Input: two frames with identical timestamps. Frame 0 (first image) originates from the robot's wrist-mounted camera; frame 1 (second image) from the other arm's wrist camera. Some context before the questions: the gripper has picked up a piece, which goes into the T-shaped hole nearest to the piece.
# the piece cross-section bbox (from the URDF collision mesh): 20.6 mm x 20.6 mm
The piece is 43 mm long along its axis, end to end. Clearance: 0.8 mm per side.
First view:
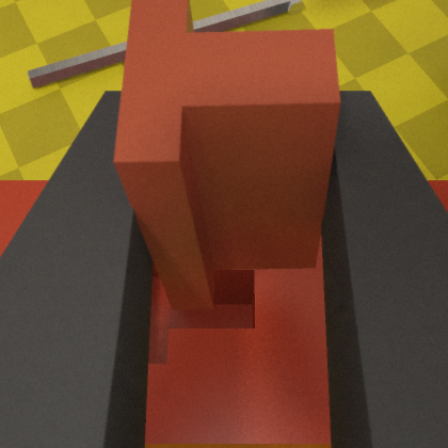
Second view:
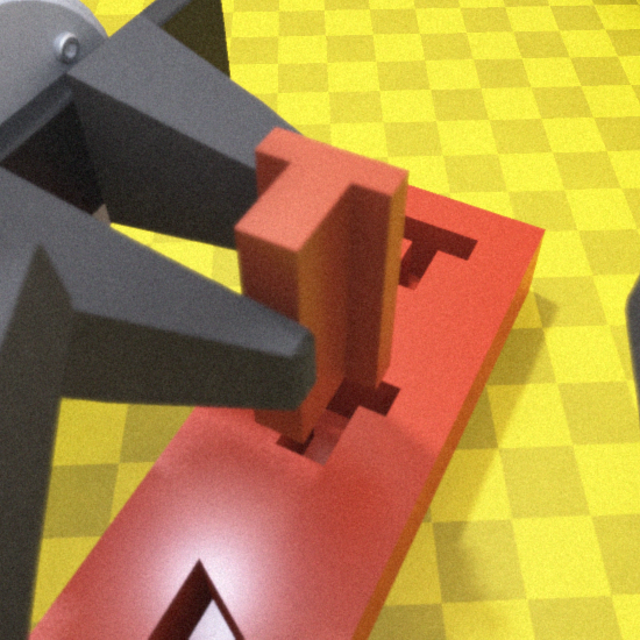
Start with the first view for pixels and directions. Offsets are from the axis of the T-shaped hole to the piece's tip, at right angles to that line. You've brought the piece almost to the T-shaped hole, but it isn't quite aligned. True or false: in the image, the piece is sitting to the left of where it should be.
False
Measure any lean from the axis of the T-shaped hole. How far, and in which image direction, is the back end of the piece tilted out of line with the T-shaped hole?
2° to the left
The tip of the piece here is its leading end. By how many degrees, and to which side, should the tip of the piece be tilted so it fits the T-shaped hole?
2° to the left
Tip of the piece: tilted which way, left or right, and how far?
2° to the right
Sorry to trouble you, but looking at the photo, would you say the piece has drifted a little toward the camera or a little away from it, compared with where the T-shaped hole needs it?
away
